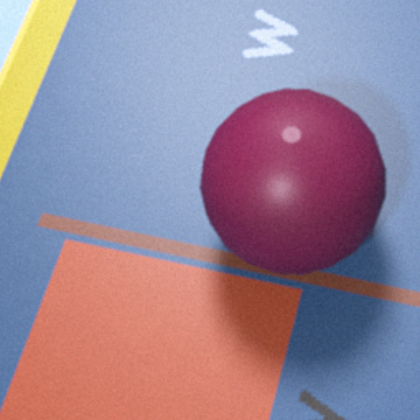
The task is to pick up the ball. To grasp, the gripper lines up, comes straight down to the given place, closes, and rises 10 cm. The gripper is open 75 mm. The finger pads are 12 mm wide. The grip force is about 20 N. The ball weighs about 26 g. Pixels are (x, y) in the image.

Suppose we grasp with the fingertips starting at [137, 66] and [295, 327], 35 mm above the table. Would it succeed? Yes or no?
No
